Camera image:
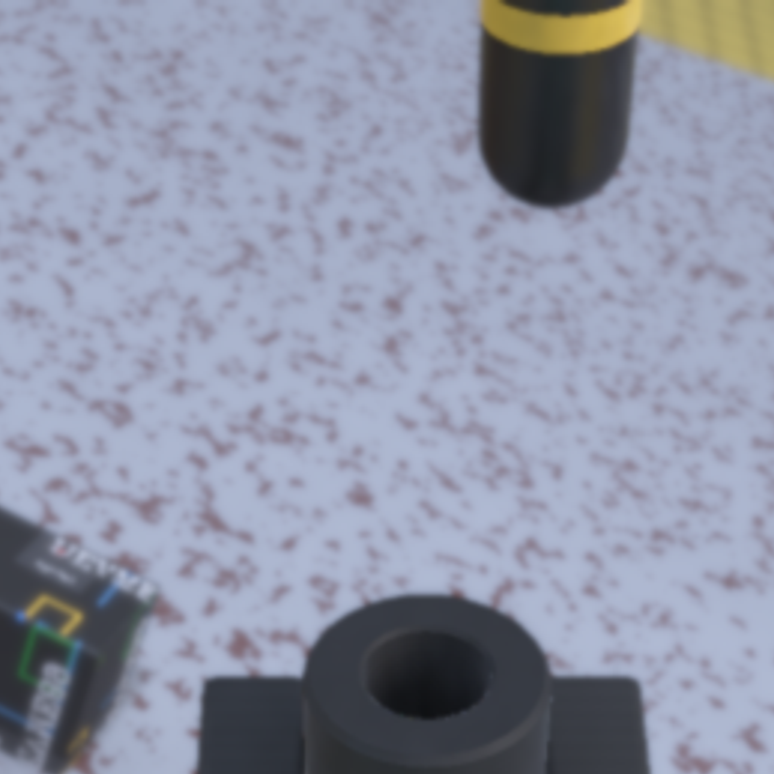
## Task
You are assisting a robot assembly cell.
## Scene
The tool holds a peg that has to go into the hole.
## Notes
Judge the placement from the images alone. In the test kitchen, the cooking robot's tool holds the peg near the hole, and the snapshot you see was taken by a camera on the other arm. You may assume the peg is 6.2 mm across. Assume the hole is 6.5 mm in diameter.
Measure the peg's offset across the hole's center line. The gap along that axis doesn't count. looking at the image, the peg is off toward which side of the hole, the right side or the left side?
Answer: the right side

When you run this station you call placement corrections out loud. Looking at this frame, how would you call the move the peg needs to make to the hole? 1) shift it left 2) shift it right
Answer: 1

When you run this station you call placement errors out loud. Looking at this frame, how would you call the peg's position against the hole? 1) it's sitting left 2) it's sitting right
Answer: 2
